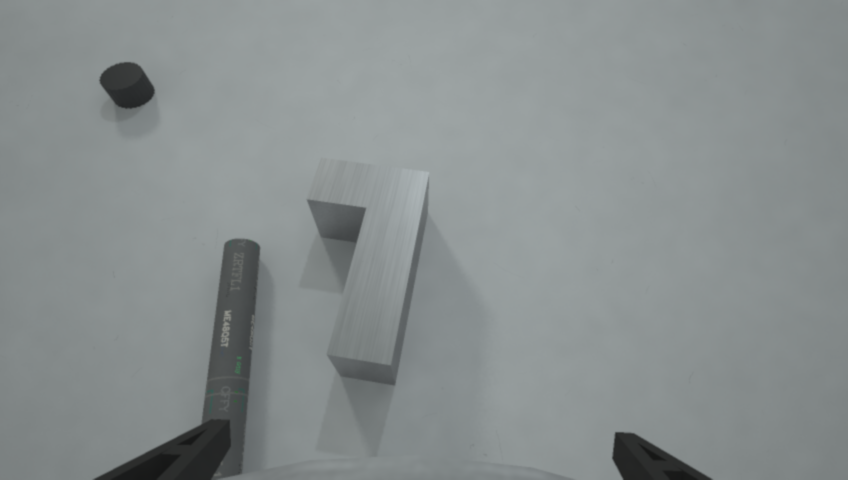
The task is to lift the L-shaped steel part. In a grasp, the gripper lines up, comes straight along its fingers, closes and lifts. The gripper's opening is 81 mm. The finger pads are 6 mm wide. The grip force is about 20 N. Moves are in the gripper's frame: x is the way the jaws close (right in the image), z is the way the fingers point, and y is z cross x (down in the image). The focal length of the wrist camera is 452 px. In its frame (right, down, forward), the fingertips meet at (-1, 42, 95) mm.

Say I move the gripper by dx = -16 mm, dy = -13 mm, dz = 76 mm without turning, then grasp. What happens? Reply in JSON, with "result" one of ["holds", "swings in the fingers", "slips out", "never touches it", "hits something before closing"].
{"result": "never touches it"}

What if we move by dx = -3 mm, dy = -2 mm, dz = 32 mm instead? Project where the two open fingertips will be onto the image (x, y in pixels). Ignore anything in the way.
(269, 359) and (558, 368)

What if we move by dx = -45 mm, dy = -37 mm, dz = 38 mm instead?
(124, 228) and (412, 237)

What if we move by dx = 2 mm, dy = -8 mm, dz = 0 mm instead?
(236, 399) and (624, 412)
